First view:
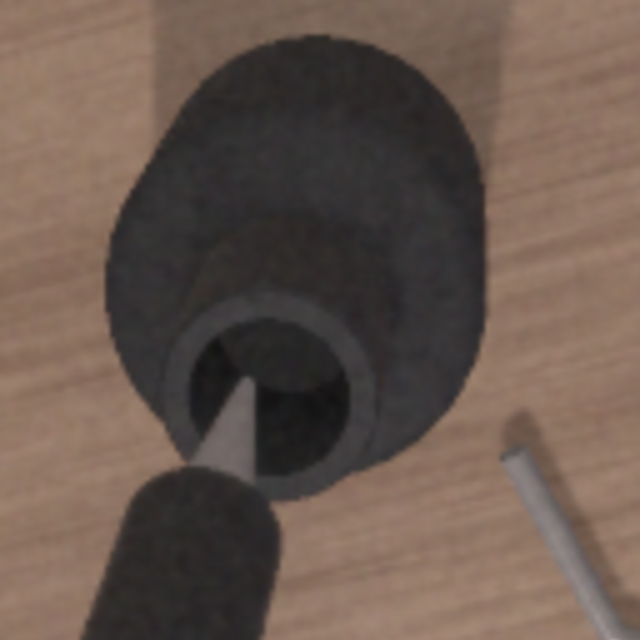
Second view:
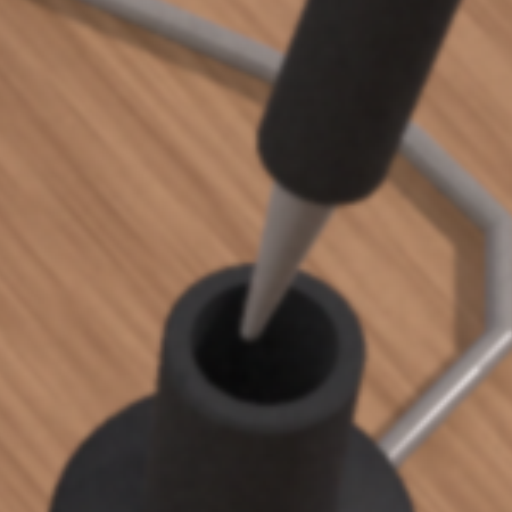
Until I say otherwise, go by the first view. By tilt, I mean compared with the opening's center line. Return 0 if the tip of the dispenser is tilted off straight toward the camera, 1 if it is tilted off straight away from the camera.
0
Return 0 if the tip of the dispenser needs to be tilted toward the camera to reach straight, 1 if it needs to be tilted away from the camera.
1
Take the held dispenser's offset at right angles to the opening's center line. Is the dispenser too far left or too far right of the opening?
left
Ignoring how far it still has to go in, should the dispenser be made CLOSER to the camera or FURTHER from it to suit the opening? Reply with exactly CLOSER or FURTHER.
FURTHER
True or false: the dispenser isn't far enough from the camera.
True
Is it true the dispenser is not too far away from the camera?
Yes
